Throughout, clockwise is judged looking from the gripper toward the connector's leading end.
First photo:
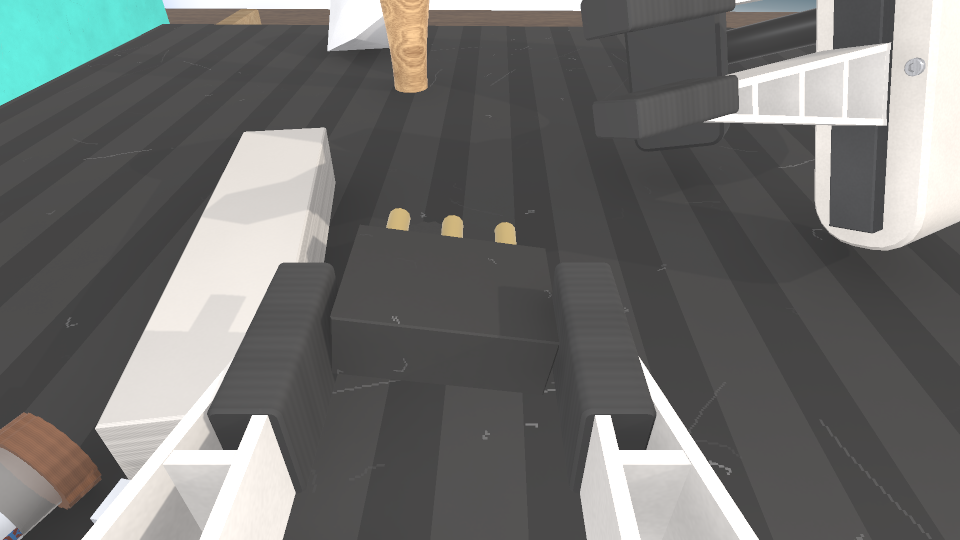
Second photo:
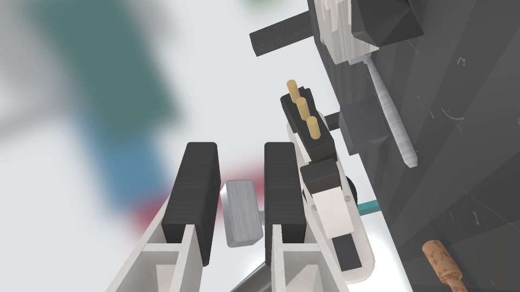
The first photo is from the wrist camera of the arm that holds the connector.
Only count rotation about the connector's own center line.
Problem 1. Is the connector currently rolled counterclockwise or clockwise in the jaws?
clockwise
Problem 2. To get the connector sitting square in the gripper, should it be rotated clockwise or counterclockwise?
counterclockwise
